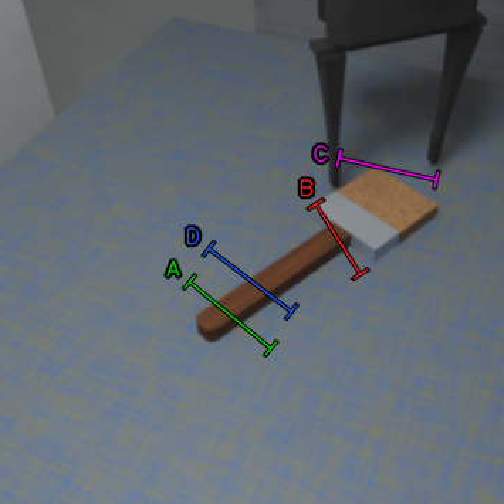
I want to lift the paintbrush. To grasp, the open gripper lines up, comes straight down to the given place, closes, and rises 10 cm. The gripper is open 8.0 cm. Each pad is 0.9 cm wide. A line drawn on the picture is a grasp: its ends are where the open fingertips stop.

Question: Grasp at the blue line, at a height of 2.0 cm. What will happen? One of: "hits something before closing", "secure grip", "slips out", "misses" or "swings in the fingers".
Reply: misses
